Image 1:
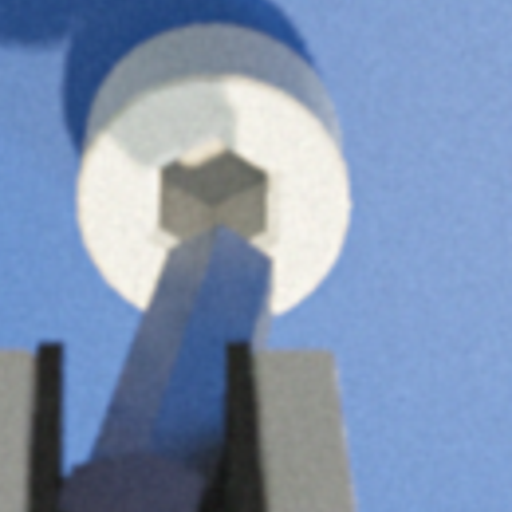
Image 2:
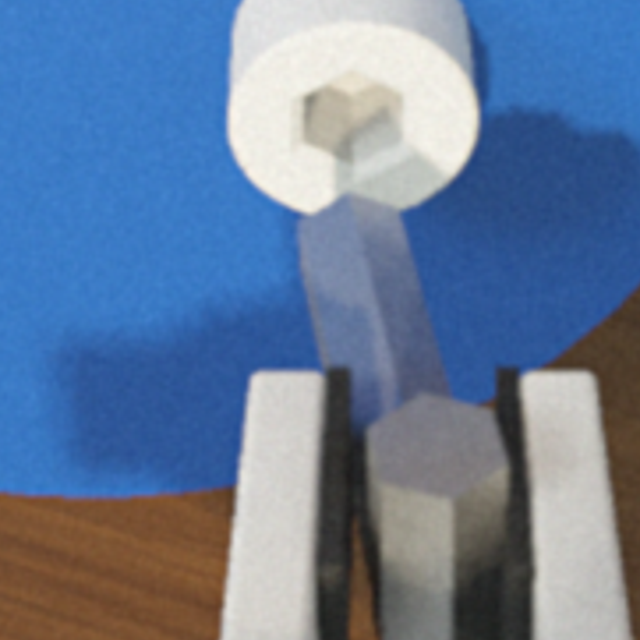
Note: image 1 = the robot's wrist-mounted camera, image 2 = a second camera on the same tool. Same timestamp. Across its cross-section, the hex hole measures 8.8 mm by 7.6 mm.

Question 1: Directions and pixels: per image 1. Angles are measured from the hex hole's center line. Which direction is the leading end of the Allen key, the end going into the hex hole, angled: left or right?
right
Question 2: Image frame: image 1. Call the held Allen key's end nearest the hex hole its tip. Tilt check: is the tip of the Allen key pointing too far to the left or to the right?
right
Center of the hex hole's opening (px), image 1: x=212, y=204
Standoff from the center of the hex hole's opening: 11 mm
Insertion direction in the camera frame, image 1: [0.04, -0.20, 0.98]
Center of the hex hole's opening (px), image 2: x=353, y=126
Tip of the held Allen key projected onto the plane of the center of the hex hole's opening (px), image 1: x=222, y=204
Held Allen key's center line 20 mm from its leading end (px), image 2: x=401, y=444
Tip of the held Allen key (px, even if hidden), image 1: x=221, y=278
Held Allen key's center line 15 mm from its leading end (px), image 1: x=182, y=400
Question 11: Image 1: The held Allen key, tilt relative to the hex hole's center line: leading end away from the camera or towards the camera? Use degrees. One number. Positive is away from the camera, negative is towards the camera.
-2
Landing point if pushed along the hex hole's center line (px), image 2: x=344, y=127
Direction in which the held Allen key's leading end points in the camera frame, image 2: [-0.19, -0.47, 0.86]
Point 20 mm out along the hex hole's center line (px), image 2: x=360, y=322
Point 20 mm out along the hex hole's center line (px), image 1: x=210, y=343
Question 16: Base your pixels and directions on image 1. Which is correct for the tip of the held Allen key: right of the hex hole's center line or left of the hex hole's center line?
Right
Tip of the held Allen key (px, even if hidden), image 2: x=347, y=231
